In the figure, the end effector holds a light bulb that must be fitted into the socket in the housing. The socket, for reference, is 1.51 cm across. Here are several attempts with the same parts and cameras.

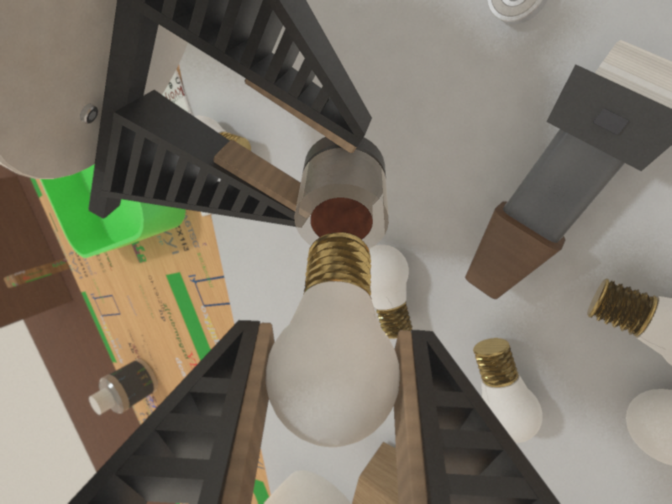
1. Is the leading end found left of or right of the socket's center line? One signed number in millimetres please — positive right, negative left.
0

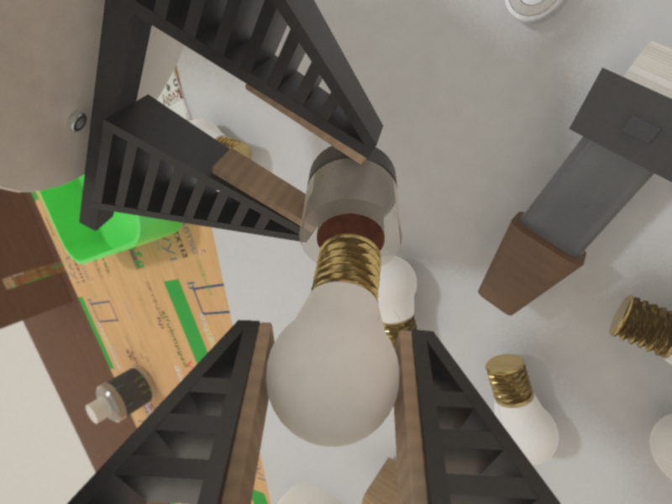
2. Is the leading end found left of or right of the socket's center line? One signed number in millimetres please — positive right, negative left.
0

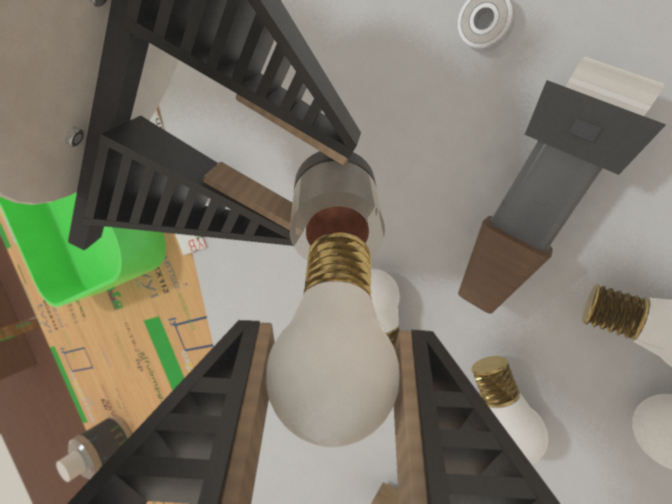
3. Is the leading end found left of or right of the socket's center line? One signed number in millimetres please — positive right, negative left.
0
